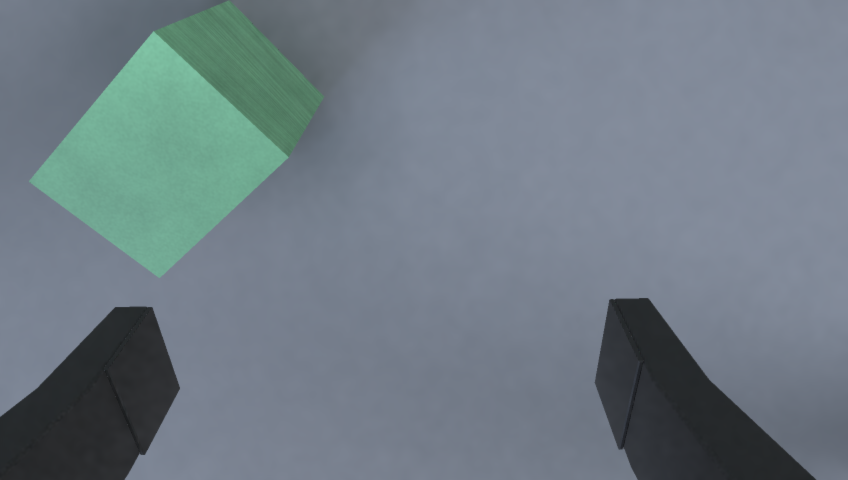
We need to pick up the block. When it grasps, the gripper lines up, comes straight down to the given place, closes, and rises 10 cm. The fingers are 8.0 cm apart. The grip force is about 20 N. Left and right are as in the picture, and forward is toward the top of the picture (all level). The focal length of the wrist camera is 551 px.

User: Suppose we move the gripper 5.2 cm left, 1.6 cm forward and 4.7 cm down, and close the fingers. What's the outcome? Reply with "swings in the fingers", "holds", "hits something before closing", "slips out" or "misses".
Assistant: holds

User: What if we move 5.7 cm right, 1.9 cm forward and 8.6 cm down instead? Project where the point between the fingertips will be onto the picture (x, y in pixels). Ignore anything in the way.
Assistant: (589, 107)

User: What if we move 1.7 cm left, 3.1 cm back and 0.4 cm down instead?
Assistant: (310, 440)

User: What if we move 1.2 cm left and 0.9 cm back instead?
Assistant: (323, 380)

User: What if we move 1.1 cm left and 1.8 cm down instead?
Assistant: (338, 289)

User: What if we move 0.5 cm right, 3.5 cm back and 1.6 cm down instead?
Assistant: (413, 412)
